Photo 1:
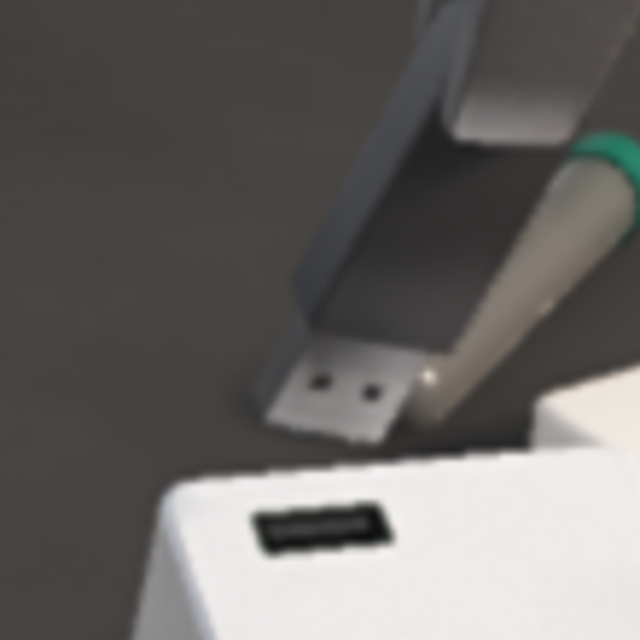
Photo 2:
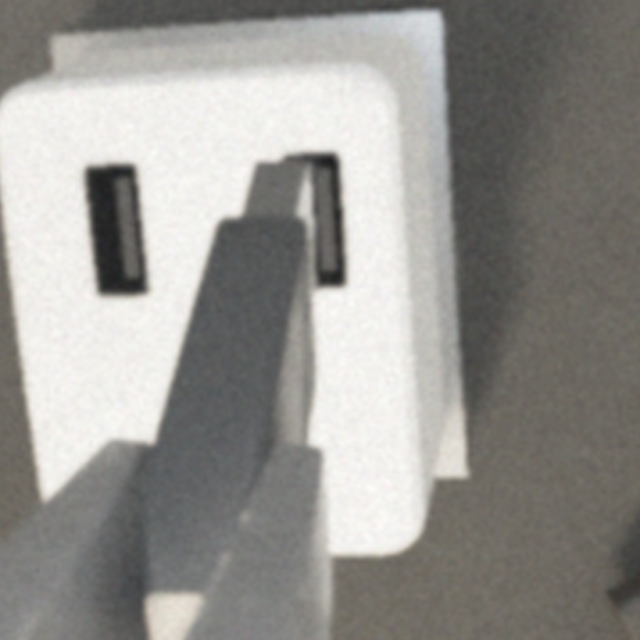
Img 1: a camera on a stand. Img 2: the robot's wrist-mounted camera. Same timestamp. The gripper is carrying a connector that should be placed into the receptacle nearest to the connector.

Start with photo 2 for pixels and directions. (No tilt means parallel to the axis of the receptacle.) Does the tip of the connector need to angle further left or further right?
Further right
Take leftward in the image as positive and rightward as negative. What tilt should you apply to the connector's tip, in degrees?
-3°
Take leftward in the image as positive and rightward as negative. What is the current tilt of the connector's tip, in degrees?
3°
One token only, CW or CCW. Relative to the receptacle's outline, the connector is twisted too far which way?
CW
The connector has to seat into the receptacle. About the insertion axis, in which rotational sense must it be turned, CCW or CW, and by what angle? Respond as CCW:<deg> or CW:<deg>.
CCW:4
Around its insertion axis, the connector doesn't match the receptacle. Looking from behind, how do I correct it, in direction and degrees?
Counter-clockwise by 4°
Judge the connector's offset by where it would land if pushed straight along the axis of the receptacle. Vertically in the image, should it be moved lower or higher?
Lower
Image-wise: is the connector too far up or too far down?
Too far up
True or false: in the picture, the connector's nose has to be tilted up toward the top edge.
False
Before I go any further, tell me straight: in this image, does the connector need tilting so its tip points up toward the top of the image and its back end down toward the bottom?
No
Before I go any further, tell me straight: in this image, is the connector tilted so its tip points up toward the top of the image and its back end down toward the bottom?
Yes
